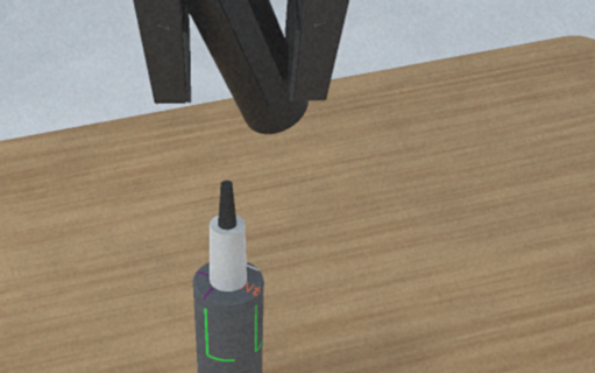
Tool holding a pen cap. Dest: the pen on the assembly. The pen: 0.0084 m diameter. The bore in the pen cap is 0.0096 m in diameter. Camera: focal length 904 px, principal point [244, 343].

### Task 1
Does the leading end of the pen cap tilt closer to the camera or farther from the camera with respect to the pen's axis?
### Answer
farther
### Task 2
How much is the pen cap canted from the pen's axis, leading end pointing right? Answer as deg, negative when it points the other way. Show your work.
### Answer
Leading end at [276, 107]
20 mm back along its center line: [242, 33]
If it were straight, that would be at [279, 6]
The difference has a component of 37.0 px left
At about 5.69 px/mm, that's 37.0 / 5.69 = 6.5 mm
Its tail end leans asin(6.5 / 20) = 19° that way, so its leading end points right
Answer: 19
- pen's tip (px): [226, 183]
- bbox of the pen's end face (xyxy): [220, 180, 232, 187]
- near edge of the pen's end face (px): [226, 187]
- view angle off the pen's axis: 55°
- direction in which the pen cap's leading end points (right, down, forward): [0.33, 0.42, 0.84]
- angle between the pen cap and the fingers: 20°
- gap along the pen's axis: 17.6 mm
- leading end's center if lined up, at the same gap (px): [225, 107]
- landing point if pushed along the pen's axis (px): [274, 183]
